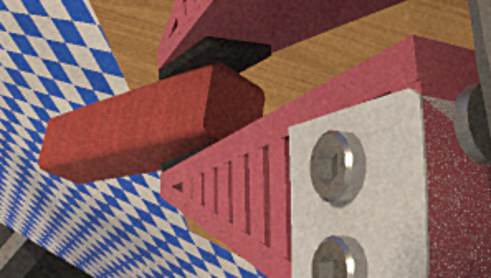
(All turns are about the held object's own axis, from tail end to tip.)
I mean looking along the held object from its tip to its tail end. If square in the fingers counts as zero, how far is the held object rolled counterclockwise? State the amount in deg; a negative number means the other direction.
+16

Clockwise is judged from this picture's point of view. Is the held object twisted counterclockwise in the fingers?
no

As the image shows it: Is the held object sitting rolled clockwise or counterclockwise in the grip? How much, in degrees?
clockwise, 16°
